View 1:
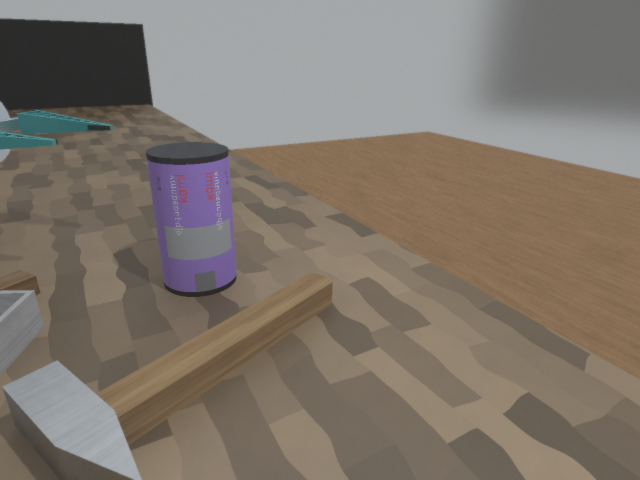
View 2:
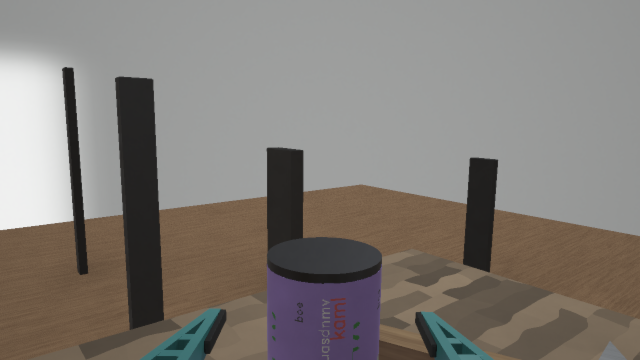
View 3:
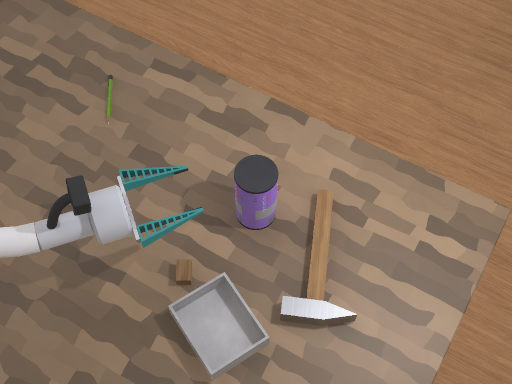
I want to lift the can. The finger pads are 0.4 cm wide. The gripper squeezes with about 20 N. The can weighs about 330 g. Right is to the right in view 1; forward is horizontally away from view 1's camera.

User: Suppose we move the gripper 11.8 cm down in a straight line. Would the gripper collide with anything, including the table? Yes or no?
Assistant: Yes
